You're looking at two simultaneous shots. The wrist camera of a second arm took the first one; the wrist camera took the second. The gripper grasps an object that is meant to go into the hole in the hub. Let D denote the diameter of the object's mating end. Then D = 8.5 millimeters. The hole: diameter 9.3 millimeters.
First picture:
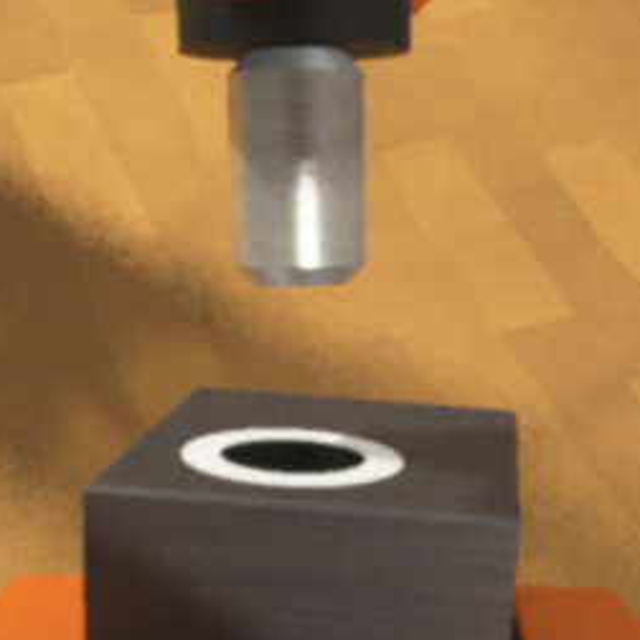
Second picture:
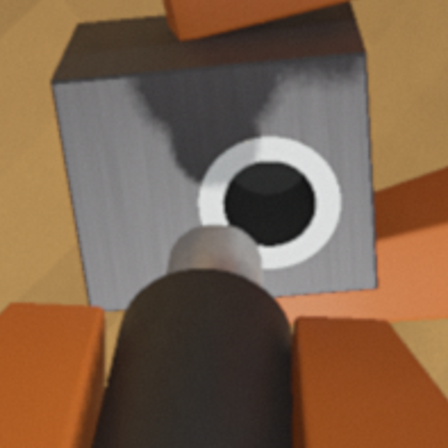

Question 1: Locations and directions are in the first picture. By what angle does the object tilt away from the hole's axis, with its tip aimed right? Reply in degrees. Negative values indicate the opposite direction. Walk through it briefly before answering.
Tip at [301, 283]
10 mm back along its center line: [296, 120]
If it were straight, that would be at [307, 120]
The difference has a component of 10.8 px left
At about 16.13 px/mm, that's 10.8 / 16.13 = 0.7 mm
Its back end leans asin(0.7 / 10) = 4° that way, so its tip points right
=> 4
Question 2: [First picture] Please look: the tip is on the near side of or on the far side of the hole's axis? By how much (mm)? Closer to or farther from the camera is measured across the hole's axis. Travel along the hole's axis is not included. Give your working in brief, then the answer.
The first picture: tip at [301, 283], hole at [292, 456]
The second picture: tip at [216, 258], hole at [269, 204]
Let g be the gap along the axis, d the offset away from the first picture's camera, and s the offset to the right in the first picture
s ≈ 0.1 mm
In the first picture it looks 11.1 mm out along the axis: 0.97 g + 0.25 d = 11.1
In the second picture it looks -5.0 mm across the axis (right is positive): -0.98 d - 0.18 s = -5.0
Solving: g = 10.1 mm, d = 5.1 mm
=> far side, 5.1 mm
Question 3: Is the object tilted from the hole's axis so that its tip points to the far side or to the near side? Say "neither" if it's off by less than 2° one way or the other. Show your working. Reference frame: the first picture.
If it were straight, the object would be seen about 83° from end-on
It's seen about 86° from end-on
Its back end leans 86 - 83 = 3° to the far side, so its tip points to the near side
=> near side
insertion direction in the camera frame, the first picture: [-0.06, 0.95, 0.31]
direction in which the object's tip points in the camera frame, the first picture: [0.01, 0.97, 0.25]
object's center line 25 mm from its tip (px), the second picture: [195, 426]
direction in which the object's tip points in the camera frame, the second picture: [0.04, -0.53, 0.85]
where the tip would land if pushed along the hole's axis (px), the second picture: [218, 214]
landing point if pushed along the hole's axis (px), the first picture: [294, 437]
